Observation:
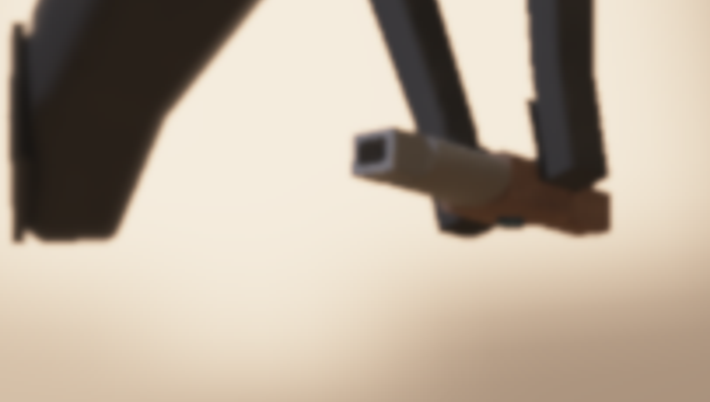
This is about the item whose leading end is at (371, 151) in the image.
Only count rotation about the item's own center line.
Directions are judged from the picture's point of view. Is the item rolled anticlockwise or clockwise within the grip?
Clockwise
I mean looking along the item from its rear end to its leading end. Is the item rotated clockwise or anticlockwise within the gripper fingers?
Anticlockwise
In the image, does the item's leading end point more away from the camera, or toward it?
Toward
